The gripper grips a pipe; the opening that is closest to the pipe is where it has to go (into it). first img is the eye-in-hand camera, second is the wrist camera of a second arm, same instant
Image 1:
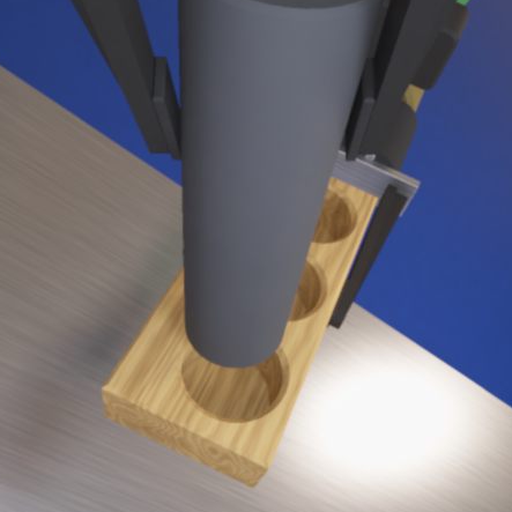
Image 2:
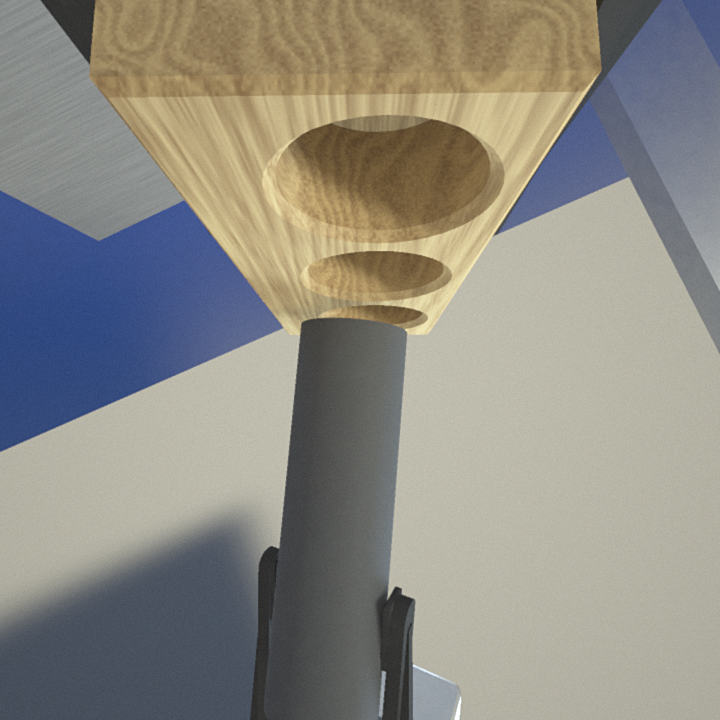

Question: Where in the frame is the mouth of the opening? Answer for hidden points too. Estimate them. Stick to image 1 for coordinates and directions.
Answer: (233, 367)
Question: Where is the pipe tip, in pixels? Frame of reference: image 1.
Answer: (235, 323)
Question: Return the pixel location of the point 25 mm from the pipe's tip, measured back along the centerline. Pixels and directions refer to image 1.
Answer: (241, 281)
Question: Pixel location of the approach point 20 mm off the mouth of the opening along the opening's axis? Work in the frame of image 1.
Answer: (244, 339)
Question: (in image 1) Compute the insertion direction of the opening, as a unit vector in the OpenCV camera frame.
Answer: [-0.21, 0.53, 0.82]
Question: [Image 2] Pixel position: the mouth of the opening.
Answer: (372, 320)
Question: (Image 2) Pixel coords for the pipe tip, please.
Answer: (354, 329)
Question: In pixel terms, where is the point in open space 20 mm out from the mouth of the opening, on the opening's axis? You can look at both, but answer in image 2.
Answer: (372, 376)
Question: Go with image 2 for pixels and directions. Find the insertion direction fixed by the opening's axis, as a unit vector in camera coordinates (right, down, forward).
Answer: [0.00, -0.99, 0.14]
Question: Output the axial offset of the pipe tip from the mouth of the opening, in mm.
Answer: 6.2
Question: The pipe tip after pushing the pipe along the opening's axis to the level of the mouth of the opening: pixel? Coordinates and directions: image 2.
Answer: (354, 311)
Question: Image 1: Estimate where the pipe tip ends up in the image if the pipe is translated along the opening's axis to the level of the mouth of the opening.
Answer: (232, 331)
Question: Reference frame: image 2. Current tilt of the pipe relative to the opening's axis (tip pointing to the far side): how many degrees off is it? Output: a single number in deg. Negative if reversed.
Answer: -2.0
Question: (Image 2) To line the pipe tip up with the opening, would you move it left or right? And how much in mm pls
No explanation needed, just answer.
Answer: 6.2 mm right
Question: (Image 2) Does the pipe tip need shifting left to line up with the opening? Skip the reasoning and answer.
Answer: no
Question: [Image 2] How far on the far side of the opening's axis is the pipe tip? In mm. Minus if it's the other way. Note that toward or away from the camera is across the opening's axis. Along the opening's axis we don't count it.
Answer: -12.6
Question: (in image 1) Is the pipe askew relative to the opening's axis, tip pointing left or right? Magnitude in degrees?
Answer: 5.2° right
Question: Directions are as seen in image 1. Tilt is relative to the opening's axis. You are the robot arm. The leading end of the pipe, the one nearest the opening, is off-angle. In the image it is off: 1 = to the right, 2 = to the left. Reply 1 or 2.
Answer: 1
